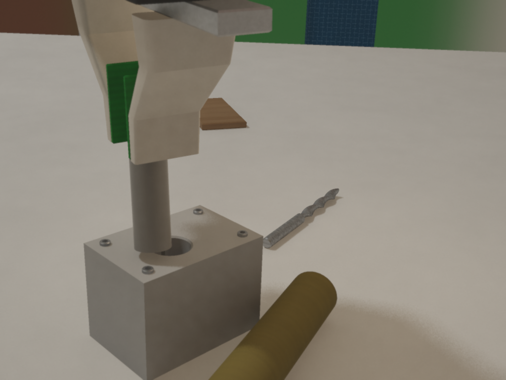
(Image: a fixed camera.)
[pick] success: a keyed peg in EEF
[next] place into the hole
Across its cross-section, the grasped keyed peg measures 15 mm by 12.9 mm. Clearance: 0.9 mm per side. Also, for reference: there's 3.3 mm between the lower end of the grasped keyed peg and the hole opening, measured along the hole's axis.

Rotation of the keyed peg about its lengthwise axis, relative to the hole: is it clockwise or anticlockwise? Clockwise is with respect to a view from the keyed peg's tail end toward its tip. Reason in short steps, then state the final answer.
Across its tip, its midline runs from x=135, y=250 to x=170, y=244
Matched to the hole, that would run from x=137, y=251 to x=167, y=242
So it's rolled about 14° clockwise
Final answer: Clockwise
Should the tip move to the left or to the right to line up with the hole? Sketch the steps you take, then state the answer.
Tip at x=152, y=247, hole at x=170, y=245
Gap along the axis ≈ 3.3 mm
Pushed straight in, it lands at x=153, y=255
Its miss has a component of 17.8 px to the left
Scale that way ≈ 2.86 px/mm
Offset = 17.8 / 2.86 = 6.2 mm
Final answer: Right
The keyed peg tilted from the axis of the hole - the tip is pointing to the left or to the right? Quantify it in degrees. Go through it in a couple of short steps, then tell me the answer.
Tip at x=152, y=247
20 mm back along its center line: x=150, y=190
If it were straight, that would be at x=151, y=193
The difference has a component of 1.7 px to the left
At about 3.0 px/mm, that's 1.7 / 3.0 = 0.6 mm
Its tail end leans asin(0.6 / 20) = 2° that way, so its tip points to the right
Final answer: Right, 2°
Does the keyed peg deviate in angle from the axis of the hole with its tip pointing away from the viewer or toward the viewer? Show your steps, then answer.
If it were straight, the keyed peg would be seen about 63° from end-on
It's seen about 73° from end-on
Its tail end leans 73 - 63 = 10° away from the viewer, so its tip points toward the viewer
Final answer: Toward
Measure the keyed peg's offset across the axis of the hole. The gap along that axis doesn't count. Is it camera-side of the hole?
Yes.
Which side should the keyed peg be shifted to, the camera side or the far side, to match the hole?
The far side, 7.1 mm.
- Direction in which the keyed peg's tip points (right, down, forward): [0.02, 0.97, 0.22]
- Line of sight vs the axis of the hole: 63°
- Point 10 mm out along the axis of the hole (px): x=170, y=220
